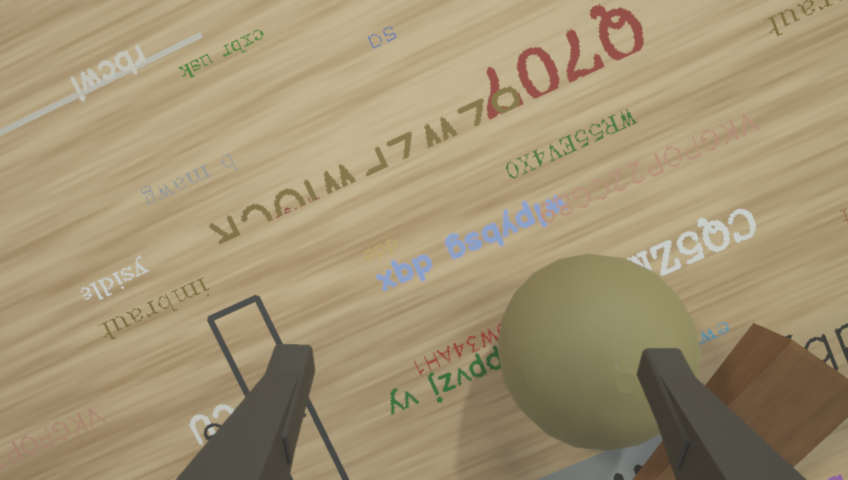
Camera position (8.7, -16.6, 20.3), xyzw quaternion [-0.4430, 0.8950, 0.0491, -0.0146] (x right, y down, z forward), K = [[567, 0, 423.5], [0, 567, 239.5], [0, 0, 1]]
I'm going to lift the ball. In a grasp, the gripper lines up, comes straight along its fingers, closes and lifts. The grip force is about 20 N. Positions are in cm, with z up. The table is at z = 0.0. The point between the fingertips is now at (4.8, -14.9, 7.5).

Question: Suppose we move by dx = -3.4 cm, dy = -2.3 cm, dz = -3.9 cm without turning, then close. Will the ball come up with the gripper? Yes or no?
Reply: Yes

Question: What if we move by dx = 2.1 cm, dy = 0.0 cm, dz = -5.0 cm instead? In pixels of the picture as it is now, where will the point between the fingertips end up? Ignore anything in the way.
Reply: (424, 258)

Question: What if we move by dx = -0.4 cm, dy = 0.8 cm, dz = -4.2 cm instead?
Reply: (452, 343)

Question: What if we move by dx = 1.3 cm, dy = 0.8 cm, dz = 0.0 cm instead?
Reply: (413, 339)

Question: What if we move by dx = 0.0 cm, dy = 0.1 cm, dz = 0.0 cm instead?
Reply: (471, 363)
